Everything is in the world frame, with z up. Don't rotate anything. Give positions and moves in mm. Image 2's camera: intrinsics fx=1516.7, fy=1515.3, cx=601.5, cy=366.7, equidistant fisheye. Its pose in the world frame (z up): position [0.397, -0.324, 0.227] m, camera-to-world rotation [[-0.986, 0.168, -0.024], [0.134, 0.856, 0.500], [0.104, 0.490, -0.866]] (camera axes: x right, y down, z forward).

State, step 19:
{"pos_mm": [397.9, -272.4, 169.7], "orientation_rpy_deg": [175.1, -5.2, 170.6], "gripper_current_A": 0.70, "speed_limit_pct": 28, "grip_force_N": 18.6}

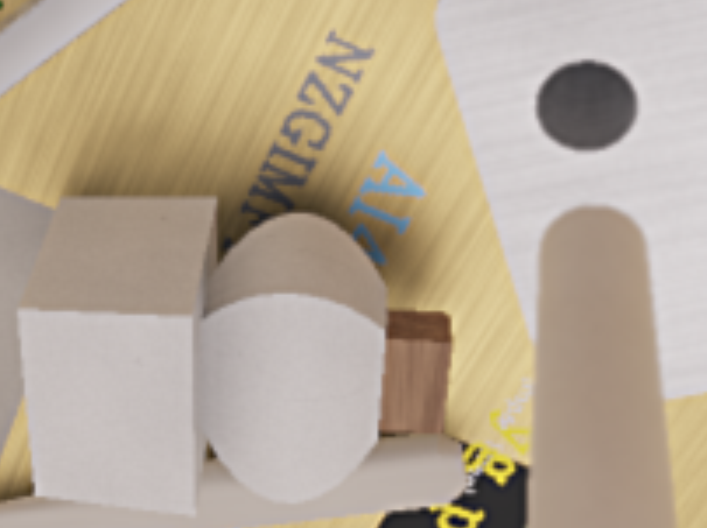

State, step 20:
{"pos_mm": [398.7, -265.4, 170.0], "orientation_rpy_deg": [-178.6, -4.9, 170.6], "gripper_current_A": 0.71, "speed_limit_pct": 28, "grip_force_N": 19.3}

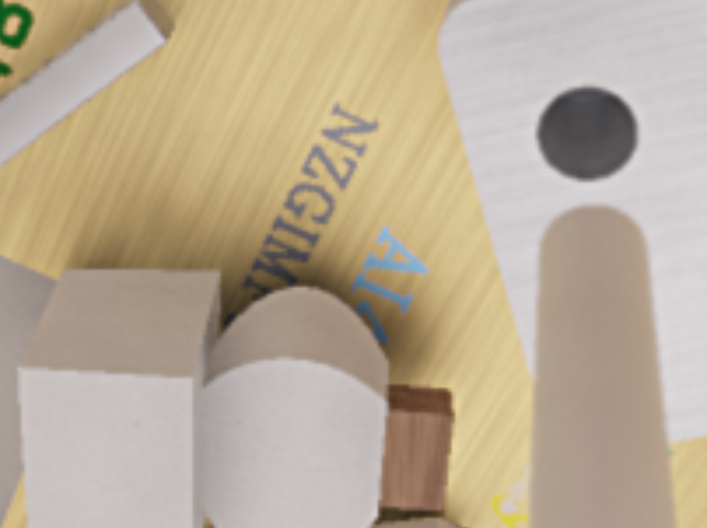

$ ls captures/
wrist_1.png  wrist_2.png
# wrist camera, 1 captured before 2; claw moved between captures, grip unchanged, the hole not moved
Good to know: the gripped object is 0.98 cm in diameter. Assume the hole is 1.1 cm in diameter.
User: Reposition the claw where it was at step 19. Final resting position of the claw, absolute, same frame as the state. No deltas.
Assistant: [397.9, -272.4, 169.7]

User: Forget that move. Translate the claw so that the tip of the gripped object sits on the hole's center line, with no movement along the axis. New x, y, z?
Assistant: [398.9, -265.2, 170.0]

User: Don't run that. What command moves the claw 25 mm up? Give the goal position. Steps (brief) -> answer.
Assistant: Now at [398.7, -265.4, 170.0]
Move by [0.0, 0.0, 25.0]
x: 398.7 + 0.0 = 398.7
y: -265.4 + 0.0 = -265.4
z: 170.0 + 25.0 = 195.0
Answer: [398.7, -265.4, 195.0]

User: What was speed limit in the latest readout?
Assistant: 28%
